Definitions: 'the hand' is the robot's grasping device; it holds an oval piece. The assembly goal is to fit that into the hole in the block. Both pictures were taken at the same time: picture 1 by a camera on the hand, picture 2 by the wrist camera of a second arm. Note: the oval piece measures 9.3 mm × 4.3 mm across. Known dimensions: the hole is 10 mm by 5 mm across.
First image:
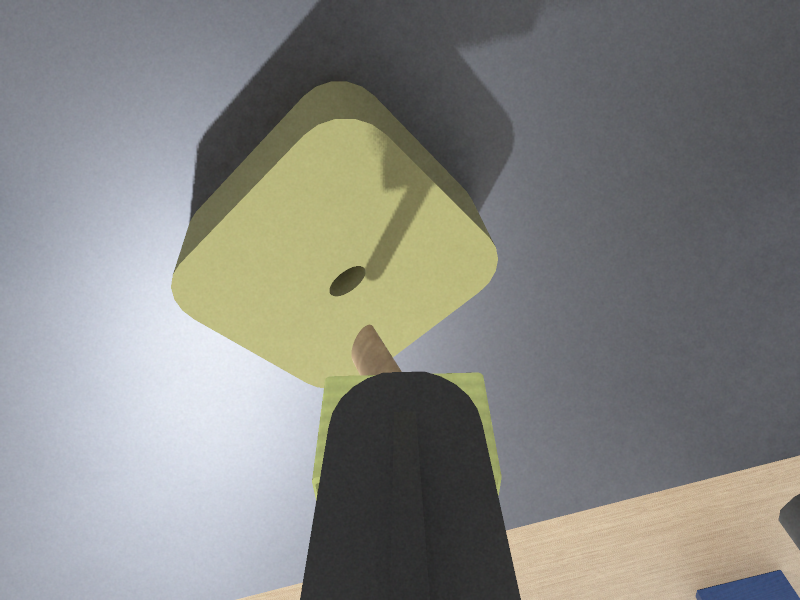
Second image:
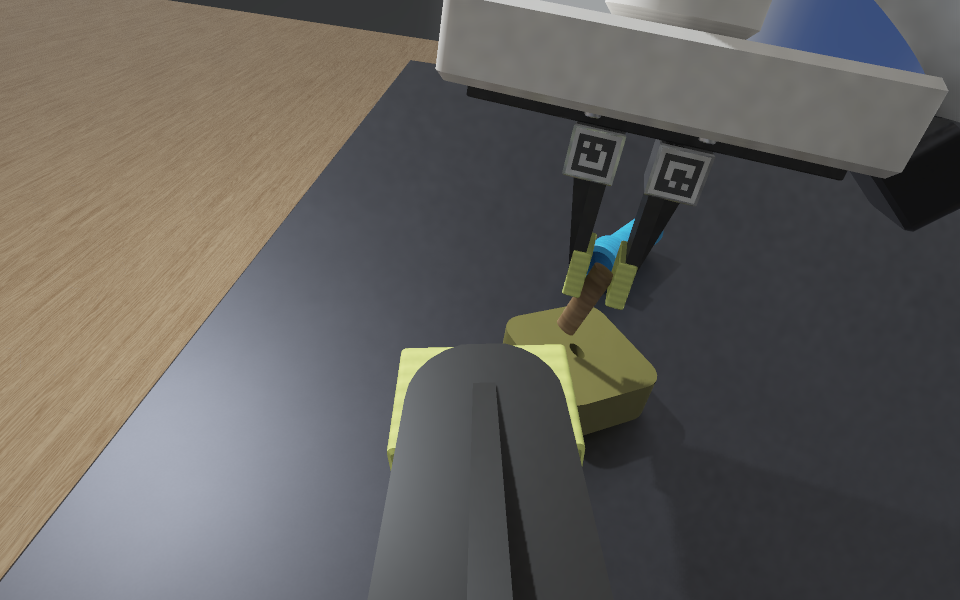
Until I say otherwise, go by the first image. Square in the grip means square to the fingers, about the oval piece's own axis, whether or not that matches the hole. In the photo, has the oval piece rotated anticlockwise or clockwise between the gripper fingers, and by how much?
It has rotated 26.9° clockwise between the fingers.
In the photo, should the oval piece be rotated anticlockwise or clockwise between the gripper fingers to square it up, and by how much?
It should be rotated 26.9° anticlockwise between the fingers.
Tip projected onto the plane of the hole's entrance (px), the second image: x=559, y=348
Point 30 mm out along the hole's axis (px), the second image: x=593, y=296
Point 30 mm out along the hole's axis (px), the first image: x=357, y=384
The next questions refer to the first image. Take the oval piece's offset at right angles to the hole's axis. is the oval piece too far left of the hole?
no
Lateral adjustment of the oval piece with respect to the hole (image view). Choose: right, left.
Left
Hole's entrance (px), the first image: x=347, y=281
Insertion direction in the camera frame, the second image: [-0.12, 0.79, 0.59]
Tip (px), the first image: x=363, y=344
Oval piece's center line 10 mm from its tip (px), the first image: x=377, y=369
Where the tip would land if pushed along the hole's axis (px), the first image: x=358, y=307
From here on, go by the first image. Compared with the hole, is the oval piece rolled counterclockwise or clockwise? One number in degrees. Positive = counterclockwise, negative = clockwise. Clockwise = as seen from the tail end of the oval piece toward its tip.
+23.1
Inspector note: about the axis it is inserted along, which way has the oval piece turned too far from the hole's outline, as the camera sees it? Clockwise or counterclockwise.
counterclockwise
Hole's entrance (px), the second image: x=577, y=350
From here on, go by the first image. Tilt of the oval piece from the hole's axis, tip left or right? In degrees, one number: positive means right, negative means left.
-12.2
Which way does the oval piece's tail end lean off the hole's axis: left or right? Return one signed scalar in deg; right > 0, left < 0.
+12.2
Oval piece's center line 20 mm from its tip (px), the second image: x=584, y=300
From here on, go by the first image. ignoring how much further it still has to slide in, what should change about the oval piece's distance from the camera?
make it closer
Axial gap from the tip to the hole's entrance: 11.9 mm
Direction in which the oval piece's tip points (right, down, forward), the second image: [-0.26, 0.59, 0.77]
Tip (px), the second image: x=565, y=327
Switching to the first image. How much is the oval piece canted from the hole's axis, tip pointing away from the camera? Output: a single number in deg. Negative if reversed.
+12.2
